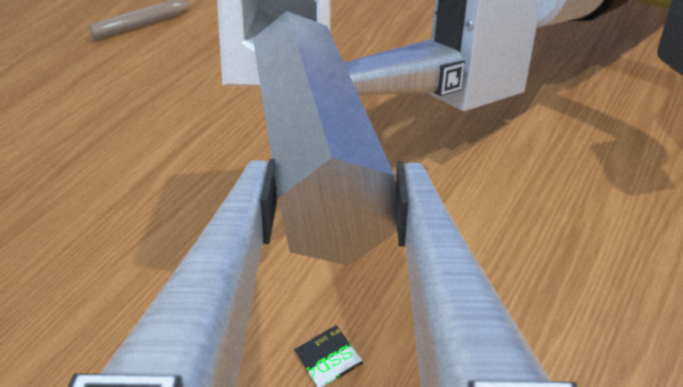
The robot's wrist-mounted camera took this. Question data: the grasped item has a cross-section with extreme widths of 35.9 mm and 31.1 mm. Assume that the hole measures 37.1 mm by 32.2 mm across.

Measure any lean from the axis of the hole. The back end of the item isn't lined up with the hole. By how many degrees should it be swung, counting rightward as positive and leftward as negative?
-10°
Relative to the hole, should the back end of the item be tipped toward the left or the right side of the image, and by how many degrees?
Toward the left side, 10 degrees
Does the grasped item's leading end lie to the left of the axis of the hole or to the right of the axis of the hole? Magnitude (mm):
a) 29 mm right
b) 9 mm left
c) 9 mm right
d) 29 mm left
c
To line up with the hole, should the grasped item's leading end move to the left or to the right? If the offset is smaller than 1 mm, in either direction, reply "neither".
Left
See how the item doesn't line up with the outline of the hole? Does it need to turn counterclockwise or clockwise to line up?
clockwise
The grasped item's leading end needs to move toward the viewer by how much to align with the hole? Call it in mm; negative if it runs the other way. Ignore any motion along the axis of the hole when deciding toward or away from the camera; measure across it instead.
5
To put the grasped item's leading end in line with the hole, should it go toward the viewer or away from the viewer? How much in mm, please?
5 mm toward
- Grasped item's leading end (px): [293, 52]
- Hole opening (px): [279, 22]
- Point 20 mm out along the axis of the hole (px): [275, 37]
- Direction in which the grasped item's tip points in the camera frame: [-0.17, -0.53, 0.83]
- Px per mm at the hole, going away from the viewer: 2.2
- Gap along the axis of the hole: 16 mm
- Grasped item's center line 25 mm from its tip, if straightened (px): [288, 74]
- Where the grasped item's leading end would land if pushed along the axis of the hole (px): [296, 40]
